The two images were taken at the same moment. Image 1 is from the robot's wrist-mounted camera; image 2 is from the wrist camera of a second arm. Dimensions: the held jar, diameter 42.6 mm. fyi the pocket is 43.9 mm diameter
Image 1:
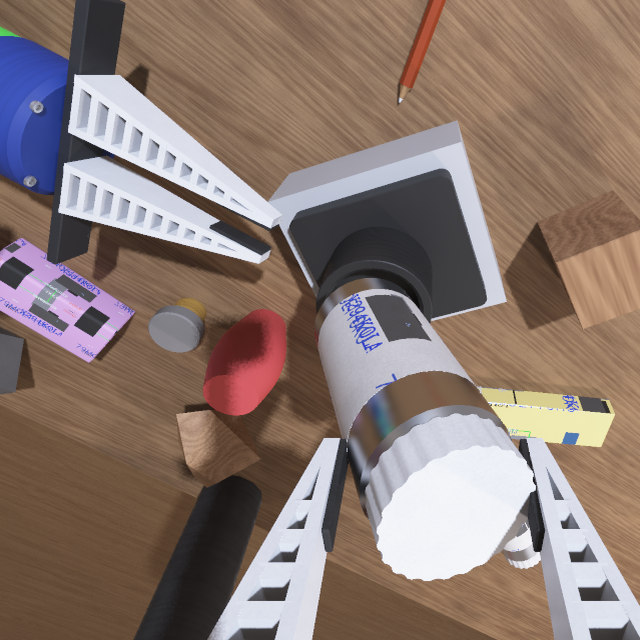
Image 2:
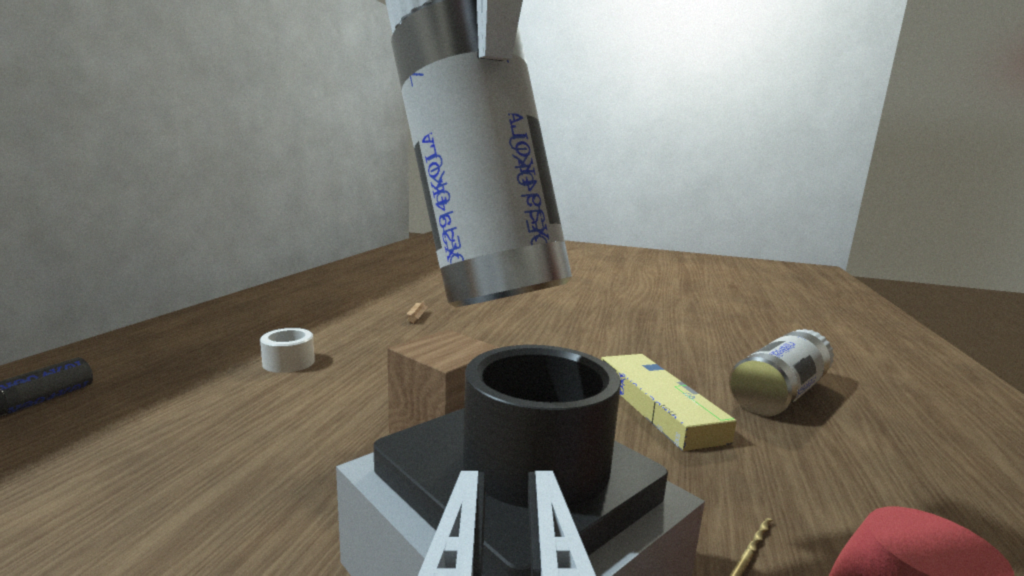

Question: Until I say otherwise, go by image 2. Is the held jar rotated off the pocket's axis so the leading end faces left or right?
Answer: Right

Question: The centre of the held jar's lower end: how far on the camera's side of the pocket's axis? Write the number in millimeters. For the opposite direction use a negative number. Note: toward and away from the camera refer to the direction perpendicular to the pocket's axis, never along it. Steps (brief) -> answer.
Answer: Image 2: leading end at (511, 295), pocket at (542, 372)
Image 1: leading end at (365, 323), pocket at (374, 311)
Let g be the gap along the axis, d the offset away from image 2's camera, and s the offset to the right in image 2
s ≈ -12.6 mm
In image 2 it looks 24.7 mm out along the axis: 0.92 g + 0.4 d + 0.01 s = 24.7
In image 1 it looks -2.5 mm across the axis (right is positive): 0.96 d - 0.28 s = -2.5
Solving: g = 29.7 mm, d = -6.3 mm
So: +6.3

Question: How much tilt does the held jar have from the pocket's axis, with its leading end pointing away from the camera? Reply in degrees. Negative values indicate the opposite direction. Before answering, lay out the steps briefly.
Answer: If it were straight, the held jar would be seen about 74° from end-on
It's seen about 89° from end-on
Its tail end leans 89 - 74 = 15° away from the camera, so its leading end points toward the camera
So: -15

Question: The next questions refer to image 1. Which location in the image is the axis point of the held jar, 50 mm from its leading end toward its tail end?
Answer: (398, 390)

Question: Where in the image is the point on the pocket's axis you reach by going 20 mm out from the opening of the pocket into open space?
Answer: (369, 336)

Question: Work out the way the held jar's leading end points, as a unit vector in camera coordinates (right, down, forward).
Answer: [-0.33, -0.36, 0.87]

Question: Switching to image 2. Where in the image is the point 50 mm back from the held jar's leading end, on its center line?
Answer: (479, 149)

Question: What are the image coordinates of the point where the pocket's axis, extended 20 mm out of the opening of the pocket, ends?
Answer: (546, 319)

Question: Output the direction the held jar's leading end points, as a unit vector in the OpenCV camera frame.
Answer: [0.21, 0.98, 0.02]

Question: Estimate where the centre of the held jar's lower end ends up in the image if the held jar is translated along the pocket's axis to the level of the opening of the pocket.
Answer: (506, 376)

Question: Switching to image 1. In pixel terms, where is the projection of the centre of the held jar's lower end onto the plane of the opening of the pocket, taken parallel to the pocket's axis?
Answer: (373, 286)

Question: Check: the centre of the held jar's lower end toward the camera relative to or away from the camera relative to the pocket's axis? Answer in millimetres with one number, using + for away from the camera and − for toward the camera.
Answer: -13.9

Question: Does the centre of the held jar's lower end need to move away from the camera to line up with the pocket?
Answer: Yes
